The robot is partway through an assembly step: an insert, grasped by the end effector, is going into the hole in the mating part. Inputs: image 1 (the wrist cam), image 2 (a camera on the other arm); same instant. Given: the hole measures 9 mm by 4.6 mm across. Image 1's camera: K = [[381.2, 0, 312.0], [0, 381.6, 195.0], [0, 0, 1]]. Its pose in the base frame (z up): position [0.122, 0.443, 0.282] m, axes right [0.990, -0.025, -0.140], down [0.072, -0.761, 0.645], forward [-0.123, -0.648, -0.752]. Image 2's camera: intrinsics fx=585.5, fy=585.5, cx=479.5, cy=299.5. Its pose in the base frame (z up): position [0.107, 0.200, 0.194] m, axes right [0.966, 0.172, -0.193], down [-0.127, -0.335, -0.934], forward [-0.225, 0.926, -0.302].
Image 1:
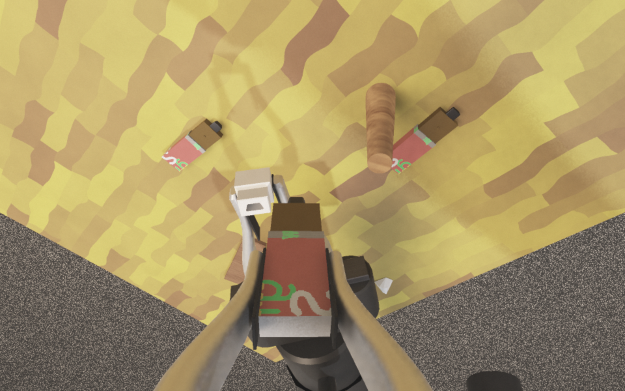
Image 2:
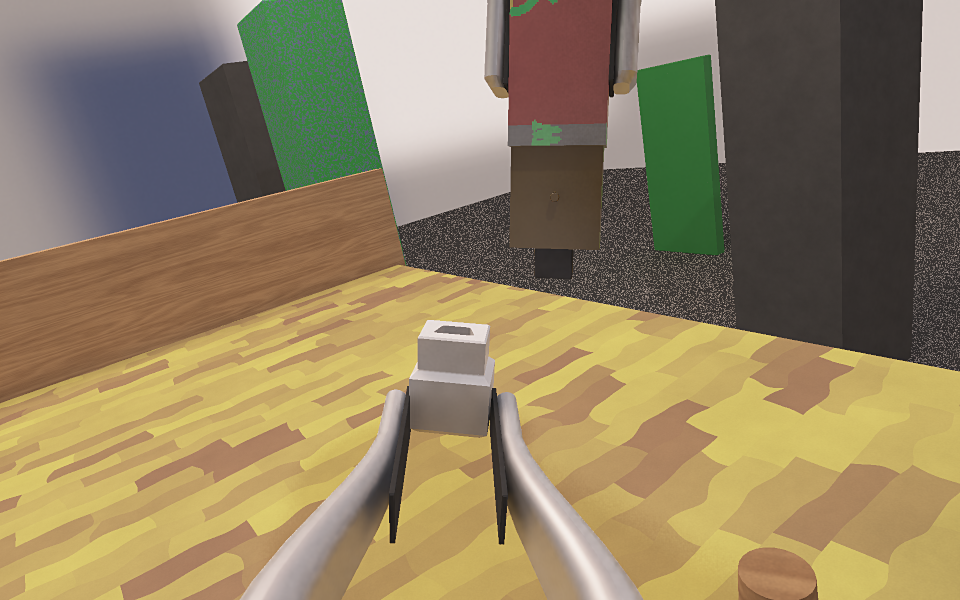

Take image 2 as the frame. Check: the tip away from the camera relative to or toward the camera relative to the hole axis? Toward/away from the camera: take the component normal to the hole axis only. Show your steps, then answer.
Image 2: tip at (554, 277), hole at (455, 330)
Image 1: tip at (296, 200), hole at (254, 206)
Let g be the gap along the axis, d the offset away from image 2's camera, and s the offset to the right in image 2
s ≈ 21.6 mm
In image 2 it looks 12.9 mm out along the axis: 0.92 g + 0.38 d - 0.03 s = 12.9
In image 1 it looks -3.1 mm out along the axis: 0.65 g - 0.73 d - 0.19 s = -3.1
Solving: g = 11.2 mm, d = 8.6 mm
=> Away

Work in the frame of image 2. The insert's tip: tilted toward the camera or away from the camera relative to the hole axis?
Toward

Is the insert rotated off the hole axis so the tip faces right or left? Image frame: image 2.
Right

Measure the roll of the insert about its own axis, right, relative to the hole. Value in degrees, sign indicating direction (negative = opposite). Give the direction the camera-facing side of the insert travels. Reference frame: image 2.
-8
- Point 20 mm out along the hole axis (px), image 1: (253, 236)
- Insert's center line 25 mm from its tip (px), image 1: (296, 233)
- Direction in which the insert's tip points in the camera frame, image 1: [-0.03, -0.51, 0.86]
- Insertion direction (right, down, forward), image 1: [-0.10, -0.63, 0.77]
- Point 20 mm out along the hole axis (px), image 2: (458, 243)
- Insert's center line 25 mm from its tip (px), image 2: (557, 166)
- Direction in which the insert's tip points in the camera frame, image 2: [-0.01, 0.98, 0.18]
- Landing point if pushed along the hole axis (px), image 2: (549, 322)
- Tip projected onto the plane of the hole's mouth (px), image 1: (294, 185)

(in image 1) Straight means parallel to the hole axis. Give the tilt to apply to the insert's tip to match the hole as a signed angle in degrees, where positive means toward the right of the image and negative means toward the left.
-4°

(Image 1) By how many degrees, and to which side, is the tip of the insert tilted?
4° to the right

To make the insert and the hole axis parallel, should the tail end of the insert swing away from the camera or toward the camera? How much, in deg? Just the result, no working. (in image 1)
9 degrees away

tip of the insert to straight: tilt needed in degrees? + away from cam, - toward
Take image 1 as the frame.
-9°
